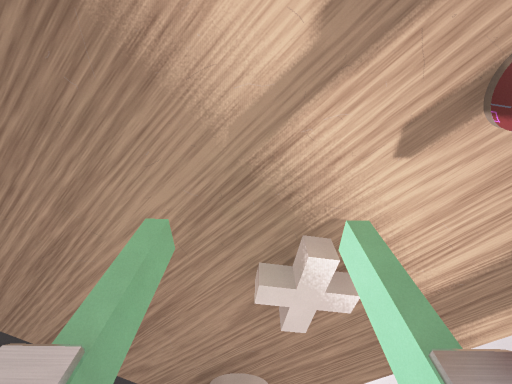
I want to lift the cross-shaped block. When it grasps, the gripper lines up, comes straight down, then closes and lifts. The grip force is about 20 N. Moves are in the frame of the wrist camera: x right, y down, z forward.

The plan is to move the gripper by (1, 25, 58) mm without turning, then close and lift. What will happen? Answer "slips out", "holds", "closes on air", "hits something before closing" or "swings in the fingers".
hits something before closing
